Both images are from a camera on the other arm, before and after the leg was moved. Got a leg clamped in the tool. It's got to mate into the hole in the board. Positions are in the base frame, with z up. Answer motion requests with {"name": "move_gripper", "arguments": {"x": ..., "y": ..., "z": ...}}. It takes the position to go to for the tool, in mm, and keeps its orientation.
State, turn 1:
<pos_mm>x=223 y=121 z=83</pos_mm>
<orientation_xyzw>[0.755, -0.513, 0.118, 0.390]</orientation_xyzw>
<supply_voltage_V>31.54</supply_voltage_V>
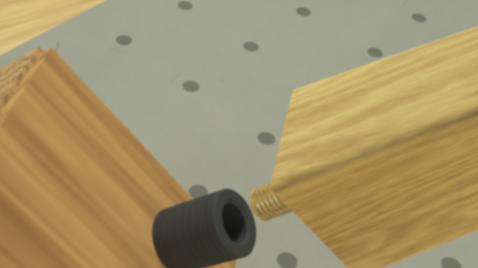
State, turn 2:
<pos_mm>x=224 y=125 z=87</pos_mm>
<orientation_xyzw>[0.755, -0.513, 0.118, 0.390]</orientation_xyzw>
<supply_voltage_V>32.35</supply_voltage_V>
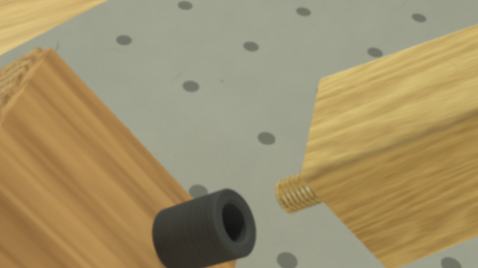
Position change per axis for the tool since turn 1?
x=1 y=4 z=4

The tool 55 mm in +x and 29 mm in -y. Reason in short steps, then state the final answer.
Now at x=224 y=125 z=87
Move by x=55 y=-29 z=0
x: 224 + 55 = 279
y: 125 - 29 = 96
z: 87 + 0 = 87
=> {"name": "move_gripper", "arguments": {"x": 279, "y": 96, "z": 87}}
